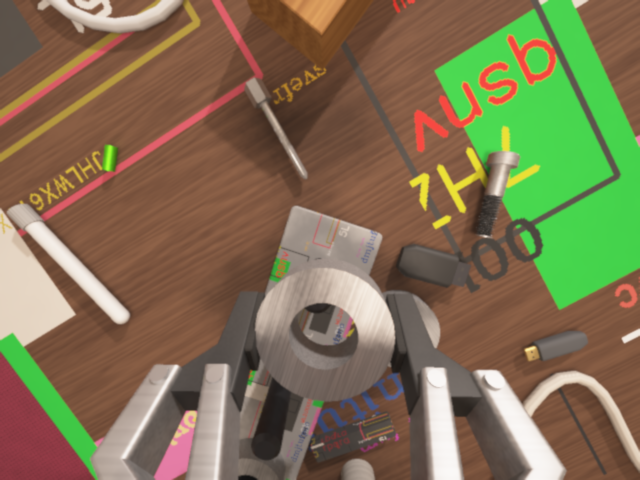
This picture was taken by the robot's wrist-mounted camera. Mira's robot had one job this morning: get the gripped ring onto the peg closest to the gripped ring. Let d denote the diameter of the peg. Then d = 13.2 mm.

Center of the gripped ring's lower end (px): (326, 316)
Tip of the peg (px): (316, 299)
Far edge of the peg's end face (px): (315, 310)
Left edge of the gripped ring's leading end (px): (268, 312)
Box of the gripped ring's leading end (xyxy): [268, 258, 387, 372]
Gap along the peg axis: 11 mm
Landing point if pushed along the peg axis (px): (326, 306)
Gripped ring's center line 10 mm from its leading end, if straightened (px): (326, 328)
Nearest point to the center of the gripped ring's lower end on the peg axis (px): (315, 309)

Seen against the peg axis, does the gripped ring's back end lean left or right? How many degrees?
4 degrees left

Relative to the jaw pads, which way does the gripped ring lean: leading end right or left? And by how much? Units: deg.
4 degrees right

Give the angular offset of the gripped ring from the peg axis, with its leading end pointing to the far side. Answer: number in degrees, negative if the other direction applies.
0

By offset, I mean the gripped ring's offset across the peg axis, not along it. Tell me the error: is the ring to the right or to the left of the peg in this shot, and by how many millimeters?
To the right, 4 millimeters

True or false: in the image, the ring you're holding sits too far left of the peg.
False

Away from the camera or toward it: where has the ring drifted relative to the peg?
Away from it

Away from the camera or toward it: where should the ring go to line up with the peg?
Toward it
